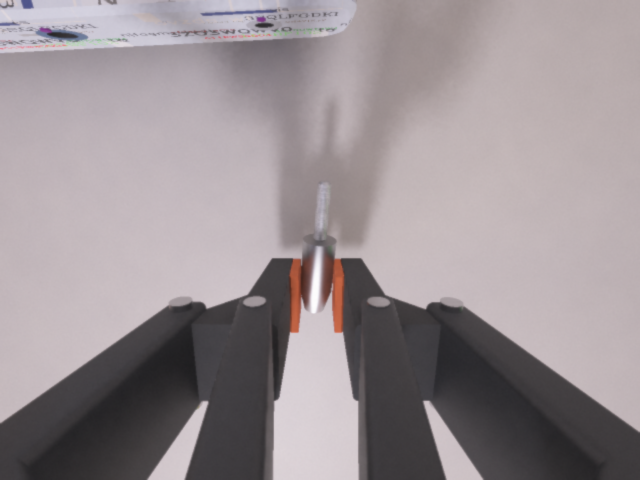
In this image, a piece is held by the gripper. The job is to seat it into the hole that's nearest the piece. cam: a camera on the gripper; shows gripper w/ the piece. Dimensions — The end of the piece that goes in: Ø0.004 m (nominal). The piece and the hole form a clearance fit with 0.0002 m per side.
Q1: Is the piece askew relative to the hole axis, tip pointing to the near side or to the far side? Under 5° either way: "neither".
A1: neither

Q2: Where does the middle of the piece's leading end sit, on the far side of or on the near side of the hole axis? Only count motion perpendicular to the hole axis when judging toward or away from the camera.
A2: far side

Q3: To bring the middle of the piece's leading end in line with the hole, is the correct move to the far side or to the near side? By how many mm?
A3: 5.6 mm to the near side

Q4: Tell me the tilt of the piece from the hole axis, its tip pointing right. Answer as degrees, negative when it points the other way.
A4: 7

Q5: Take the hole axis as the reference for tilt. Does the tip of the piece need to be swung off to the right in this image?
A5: No.
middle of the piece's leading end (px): [324, 181]
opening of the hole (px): [264, 25]
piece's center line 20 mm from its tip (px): [319, 245]
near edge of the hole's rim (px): [263, 22]
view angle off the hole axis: 76°
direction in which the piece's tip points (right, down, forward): [0.08, -0.93, -0.36]
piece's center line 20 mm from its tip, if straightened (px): [327, 246]
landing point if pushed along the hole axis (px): [318, 29]
